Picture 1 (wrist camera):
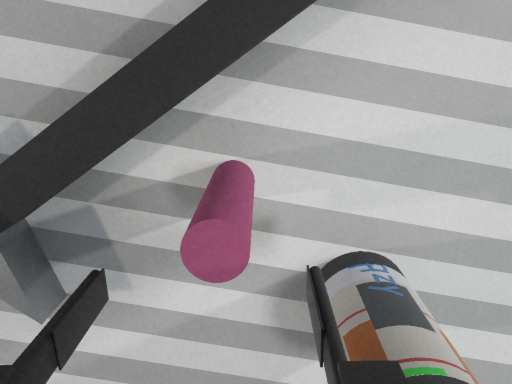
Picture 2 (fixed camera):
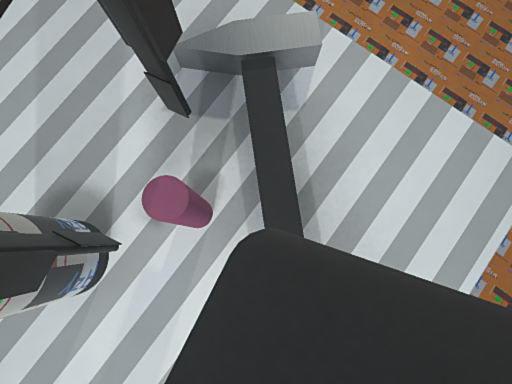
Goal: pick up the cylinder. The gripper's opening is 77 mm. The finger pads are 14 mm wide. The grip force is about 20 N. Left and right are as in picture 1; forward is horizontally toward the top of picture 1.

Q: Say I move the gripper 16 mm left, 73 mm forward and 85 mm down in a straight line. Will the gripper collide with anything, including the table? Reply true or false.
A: true
